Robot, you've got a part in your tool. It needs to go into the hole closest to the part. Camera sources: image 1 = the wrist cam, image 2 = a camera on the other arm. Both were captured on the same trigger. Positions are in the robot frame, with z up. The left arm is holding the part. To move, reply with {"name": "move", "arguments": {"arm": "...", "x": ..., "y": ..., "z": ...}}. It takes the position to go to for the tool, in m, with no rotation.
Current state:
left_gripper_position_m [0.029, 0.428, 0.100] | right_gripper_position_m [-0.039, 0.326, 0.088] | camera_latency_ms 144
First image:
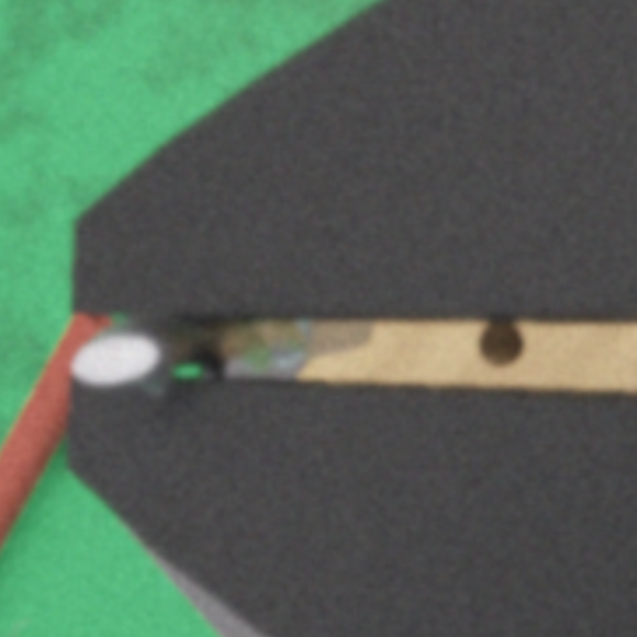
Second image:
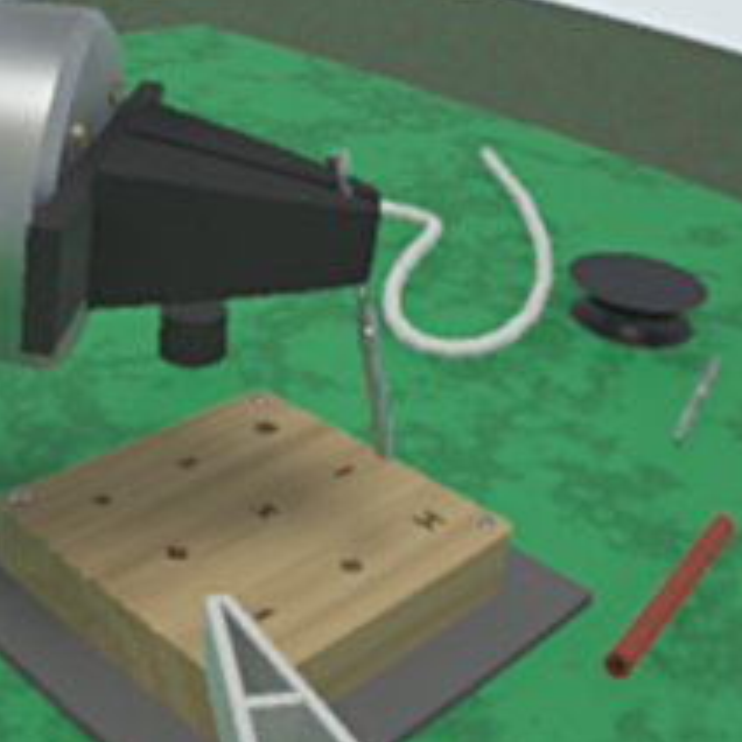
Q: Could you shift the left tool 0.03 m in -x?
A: {"name": "move", "arguments": {"arm": "left", "x": -0.001, "y": 0.428, "z": 0.100}}
